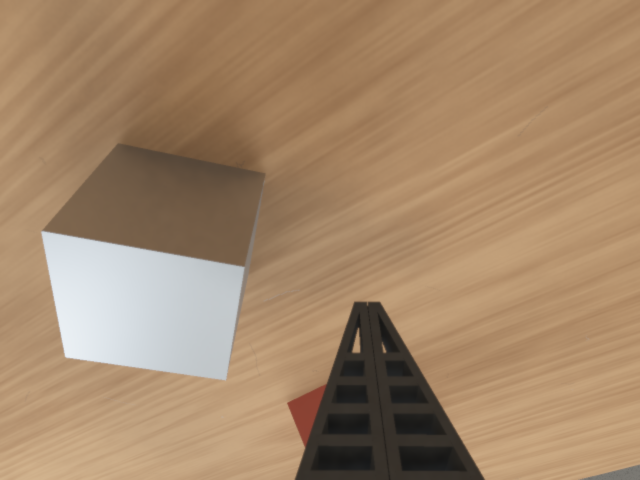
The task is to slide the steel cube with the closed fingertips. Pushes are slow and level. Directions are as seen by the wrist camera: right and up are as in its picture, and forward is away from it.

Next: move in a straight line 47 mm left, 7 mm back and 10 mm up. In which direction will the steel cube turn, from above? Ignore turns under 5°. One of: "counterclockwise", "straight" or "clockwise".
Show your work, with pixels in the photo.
The push goes from [366, 307] to [184, 272].
In the photo, it goes mostly left.
The center of mass is at [171, 260]. Projected to the push's height, it's at [160, 285].
The push's line passes above the center of mass.
Pushing left, above the center of mass, turns it counterclockwise.
Answer: counterclockwise

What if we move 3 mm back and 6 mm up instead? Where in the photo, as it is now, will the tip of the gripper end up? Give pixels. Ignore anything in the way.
[366, 287]

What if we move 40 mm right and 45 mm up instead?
[515, 137]

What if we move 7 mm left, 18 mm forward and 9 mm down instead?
[337, 329]

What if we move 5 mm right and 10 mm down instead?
[384, 344]
